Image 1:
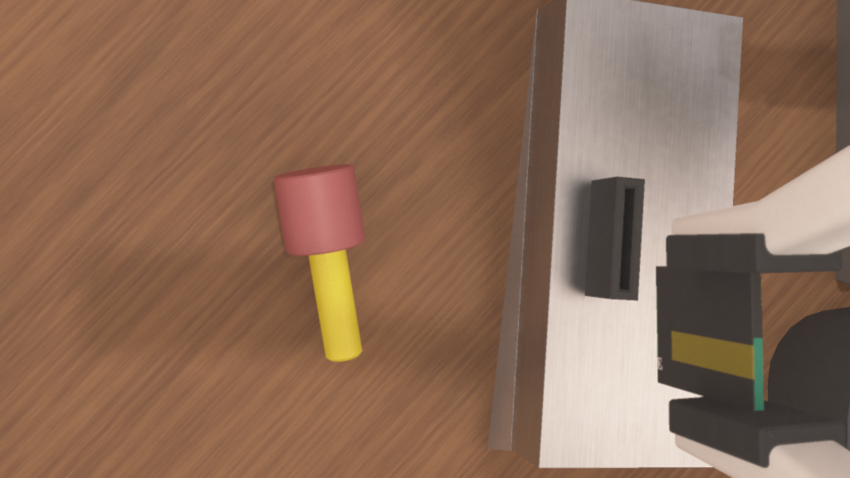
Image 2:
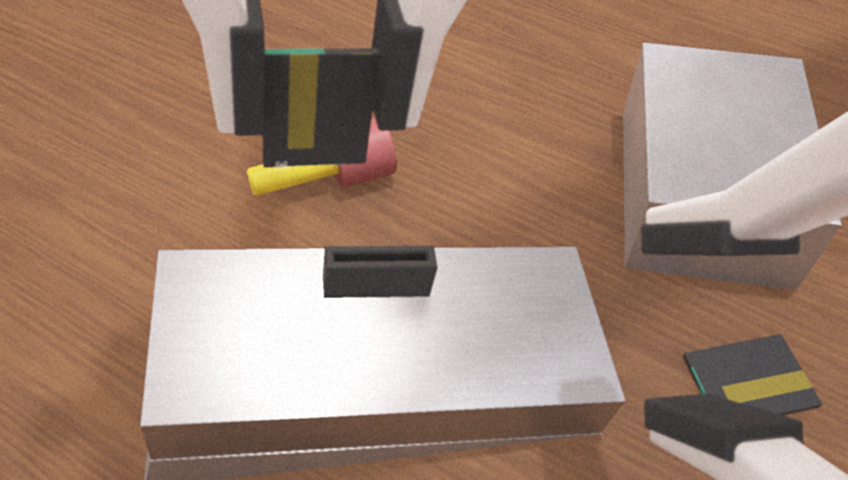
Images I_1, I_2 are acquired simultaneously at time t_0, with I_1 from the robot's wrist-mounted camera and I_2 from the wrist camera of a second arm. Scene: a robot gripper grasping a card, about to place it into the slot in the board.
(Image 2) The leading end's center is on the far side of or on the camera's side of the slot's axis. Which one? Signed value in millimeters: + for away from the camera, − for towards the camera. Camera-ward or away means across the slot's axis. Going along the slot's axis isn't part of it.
3.5

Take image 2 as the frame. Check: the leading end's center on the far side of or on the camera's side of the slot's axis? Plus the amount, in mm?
3.5 mm to the far side

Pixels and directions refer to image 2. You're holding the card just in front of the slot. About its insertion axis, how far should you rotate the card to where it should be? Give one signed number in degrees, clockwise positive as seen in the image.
+5°

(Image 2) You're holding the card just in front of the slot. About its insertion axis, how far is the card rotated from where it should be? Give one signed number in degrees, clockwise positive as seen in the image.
-5°

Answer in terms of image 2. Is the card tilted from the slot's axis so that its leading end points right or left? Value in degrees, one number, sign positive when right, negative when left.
0
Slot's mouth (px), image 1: (628, 238)
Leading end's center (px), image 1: (660, 324)
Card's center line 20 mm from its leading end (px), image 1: (717, 333)
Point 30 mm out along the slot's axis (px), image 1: (700, 237)
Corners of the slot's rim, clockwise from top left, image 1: (626, 187), (636, 188), (630, 290), (620, 289)
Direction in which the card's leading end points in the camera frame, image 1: [-0.25, 0.01, 0.97]
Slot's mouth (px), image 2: (381, 256)
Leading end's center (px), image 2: (314, 163)
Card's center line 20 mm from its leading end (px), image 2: (318, 96)
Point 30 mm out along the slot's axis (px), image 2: (395, 176)
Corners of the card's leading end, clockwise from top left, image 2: (262, 162), (364, 157), (365, 164), (263, 168)
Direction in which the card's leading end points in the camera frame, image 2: [-0.15, 0.64, 0.75]
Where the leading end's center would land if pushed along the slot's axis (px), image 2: (310, 237)
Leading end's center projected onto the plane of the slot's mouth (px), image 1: (599, 313)
